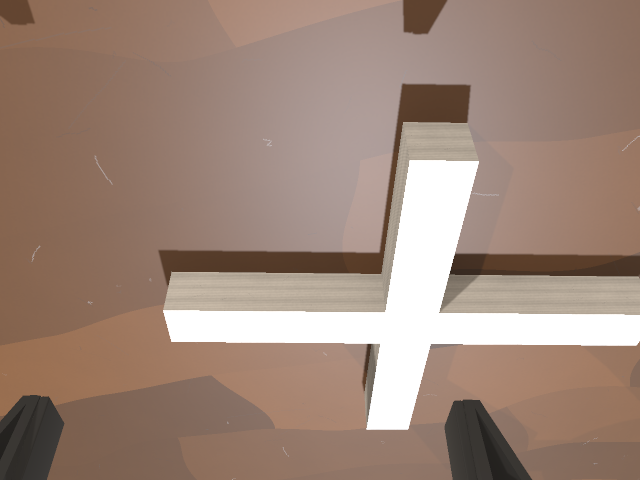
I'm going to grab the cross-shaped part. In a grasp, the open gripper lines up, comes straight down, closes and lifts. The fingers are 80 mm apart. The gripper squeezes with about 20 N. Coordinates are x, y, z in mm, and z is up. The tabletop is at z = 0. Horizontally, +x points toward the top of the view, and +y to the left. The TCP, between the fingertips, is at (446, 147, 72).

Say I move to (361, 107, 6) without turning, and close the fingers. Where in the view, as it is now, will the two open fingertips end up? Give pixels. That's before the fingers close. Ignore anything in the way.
(285, 362) and (494, 364)

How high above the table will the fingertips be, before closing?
6 mm

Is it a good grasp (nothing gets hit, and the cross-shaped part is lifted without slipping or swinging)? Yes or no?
Yes
